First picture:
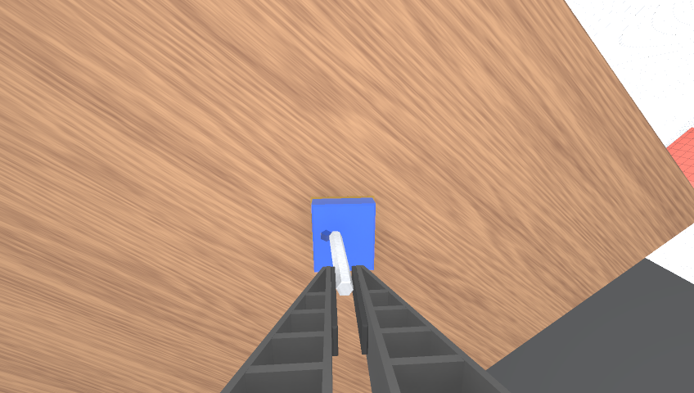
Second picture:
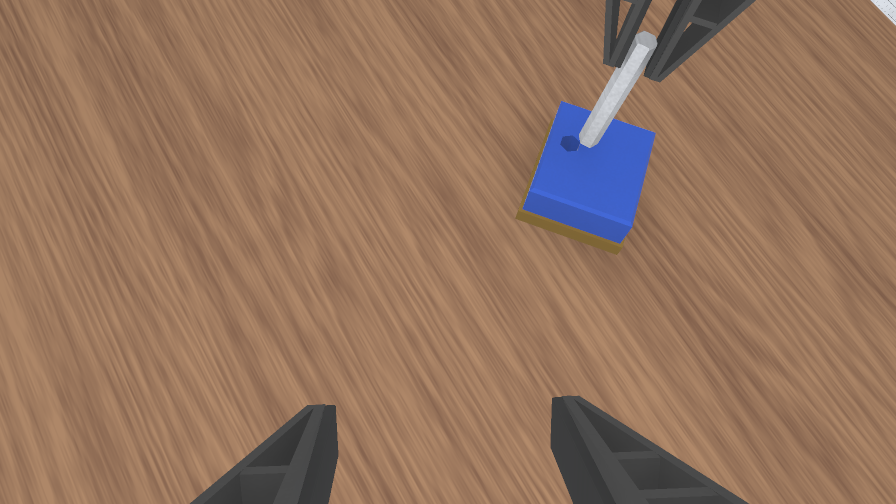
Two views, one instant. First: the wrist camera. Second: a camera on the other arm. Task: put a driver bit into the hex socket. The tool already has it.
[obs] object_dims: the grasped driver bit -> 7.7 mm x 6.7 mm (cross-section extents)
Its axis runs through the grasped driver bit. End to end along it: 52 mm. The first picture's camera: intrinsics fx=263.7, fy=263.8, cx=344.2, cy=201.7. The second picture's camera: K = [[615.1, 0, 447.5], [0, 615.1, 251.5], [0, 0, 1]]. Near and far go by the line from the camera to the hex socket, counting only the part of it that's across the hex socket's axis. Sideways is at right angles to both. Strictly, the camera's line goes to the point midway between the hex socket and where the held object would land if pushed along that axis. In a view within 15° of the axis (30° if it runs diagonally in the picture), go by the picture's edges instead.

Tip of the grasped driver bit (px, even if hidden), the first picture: [335, 236]
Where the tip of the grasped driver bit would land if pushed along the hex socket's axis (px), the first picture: [335, 233]
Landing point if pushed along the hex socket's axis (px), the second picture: [584, 145]
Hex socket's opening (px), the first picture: [326, 235]
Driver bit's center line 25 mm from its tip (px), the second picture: [612, 97]
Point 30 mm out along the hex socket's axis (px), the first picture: [325, 259]
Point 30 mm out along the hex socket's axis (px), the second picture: [594, 89]
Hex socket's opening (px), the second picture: [570, 143]
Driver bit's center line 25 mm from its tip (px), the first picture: [339, 256]
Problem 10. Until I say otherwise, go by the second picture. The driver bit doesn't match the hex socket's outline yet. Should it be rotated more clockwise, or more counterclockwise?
It should be rotated more clockwise.
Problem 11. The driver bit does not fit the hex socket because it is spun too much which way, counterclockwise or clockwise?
counterclockwise
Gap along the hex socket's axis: 3.7 mm
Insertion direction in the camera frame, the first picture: [-0.06, -0.28, 0.96]
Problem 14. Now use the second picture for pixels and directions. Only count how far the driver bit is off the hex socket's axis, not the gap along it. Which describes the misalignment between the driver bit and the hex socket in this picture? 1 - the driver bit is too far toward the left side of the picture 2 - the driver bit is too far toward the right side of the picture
2
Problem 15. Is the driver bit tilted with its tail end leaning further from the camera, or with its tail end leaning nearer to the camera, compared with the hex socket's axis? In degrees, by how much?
1.1° nearer
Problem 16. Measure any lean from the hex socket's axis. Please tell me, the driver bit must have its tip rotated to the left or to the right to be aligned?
To the right.
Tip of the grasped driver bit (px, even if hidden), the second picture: [587, 140]
